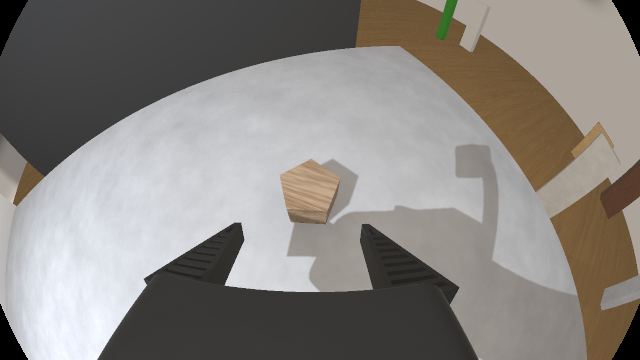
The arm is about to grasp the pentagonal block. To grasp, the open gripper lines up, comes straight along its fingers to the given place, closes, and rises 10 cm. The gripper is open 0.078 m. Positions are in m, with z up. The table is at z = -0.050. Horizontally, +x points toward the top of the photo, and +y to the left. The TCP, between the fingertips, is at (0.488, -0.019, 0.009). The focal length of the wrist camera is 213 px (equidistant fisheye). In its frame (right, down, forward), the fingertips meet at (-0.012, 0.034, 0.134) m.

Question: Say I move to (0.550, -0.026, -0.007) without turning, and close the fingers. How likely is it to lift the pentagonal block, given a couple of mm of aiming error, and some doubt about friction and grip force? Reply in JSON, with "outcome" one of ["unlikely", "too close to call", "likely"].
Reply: {"outcome": "unlikely"}

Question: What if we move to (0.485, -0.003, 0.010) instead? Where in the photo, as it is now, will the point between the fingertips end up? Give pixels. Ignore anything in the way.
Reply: (275, 237)

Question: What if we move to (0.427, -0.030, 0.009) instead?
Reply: (317, 329)

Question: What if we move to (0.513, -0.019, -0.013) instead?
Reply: (302, 210)

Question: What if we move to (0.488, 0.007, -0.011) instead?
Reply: (267, 239)

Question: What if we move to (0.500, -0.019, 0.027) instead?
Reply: (299, 205)

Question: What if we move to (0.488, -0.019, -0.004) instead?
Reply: (301, 238)
